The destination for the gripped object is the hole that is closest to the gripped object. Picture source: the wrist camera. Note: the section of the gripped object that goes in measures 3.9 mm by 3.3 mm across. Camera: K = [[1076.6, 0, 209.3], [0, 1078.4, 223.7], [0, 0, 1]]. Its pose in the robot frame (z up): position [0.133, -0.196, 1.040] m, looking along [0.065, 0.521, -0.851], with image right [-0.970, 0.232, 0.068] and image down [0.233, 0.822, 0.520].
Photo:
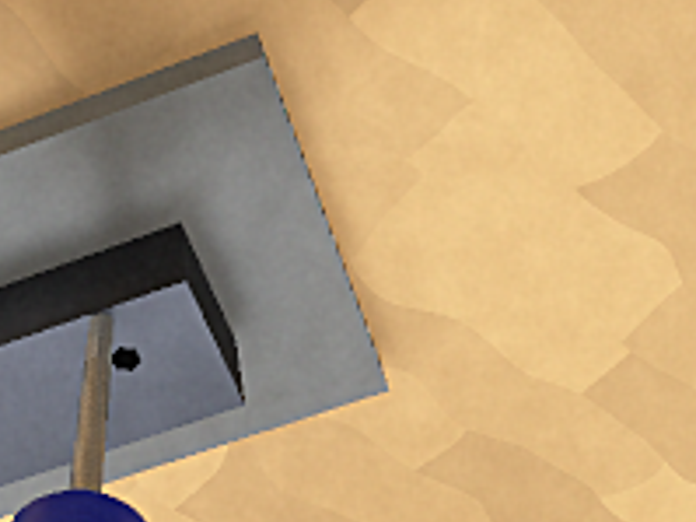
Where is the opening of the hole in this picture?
(125, 359)
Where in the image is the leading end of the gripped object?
(102, 322)
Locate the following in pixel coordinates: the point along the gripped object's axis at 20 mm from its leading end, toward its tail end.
(92, 420)
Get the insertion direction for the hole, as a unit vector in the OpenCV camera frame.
[-0.07, -0.52, 0.85]
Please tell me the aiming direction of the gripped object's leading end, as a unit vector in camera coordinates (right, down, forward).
[-0.02, -0.54, 0.84]
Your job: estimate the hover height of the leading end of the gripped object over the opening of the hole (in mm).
1.5 mm
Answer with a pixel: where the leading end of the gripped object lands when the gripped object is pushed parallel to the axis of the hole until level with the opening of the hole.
(102, 315)
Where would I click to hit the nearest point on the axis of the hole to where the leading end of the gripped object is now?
(125, 365)
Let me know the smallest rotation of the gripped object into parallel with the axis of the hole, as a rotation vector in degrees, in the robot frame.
[1, -3, 0]
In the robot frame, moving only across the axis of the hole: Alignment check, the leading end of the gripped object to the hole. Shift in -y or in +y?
+y
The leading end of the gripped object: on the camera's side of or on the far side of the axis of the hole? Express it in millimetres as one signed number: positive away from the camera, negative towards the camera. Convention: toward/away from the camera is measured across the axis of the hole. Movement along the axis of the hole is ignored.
-7.8
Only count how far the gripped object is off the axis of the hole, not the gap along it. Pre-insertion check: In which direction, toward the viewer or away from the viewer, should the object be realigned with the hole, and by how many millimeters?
Away from the viewer, 7.8 mm
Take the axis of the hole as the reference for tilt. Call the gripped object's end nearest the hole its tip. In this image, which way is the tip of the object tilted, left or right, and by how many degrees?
Right, 2.6 degrees
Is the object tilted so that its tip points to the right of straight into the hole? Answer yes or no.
yes
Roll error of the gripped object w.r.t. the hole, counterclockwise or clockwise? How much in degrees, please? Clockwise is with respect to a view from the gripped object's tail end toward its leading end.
Can't tell exactly from this view: somewhere between 34.0° clockwise and 5.0° counterclockwise. I'd look again from closer, or from another side.
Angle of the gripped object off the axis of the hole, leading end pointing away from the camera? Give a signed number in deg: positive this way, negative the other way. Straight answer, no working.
-1.5
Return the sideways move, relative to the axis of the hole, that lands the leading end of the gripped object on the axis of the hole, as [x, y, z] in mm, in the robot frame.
[-1.1, 8.5, 0.0]
